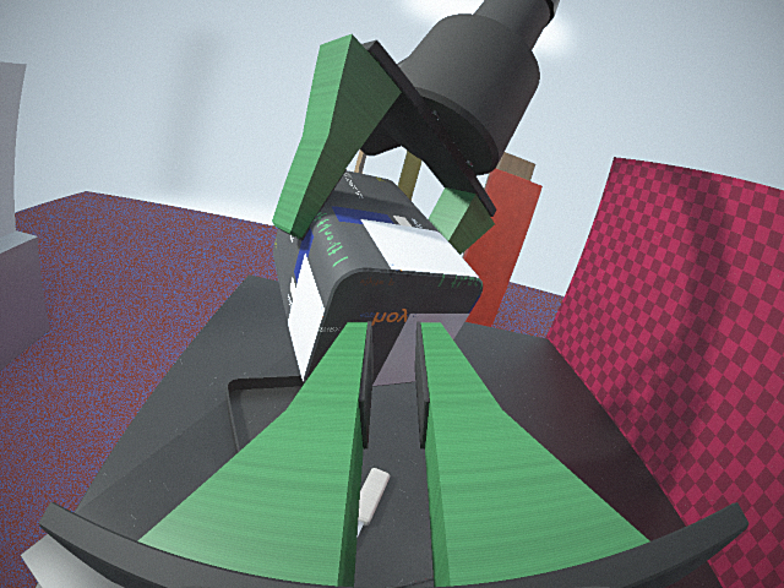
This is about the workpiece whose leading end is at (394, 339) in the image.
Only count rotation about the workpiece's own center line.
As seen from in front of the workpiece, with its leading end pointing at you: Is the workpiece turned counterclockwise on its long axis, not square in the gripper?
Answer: yes
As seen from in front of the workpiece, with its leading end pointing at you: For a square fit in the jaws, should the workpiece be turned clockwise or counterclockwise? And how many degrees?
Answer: 29° clockwise
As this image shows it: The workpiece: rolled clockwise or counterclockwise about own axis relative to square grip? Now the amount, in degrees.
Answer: 29° counterclockwise
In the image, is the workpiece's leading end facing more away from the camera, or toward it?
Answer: toward
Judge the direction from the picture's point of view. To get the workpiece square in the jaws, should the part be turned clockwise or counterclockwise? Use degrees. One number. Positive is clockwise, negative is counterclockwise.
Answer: 29
